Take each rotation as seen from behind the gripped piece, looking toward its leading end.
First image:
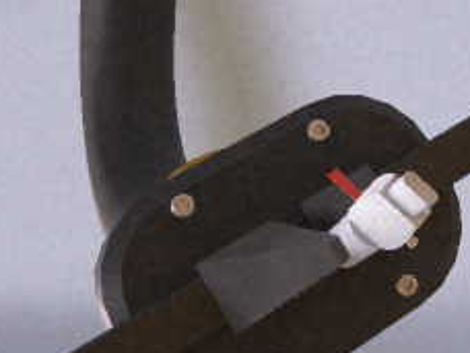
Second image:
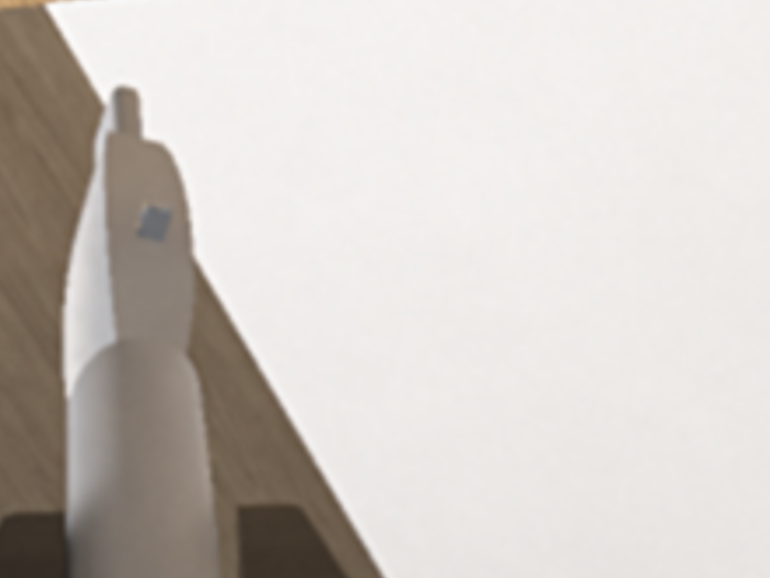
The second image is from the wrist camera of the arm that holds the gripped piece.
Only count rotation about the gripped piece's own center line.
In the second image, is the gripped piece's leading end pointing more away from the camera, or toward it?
Away

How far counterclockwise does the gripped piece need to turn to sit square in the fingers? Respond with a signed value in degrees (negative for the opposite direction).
17
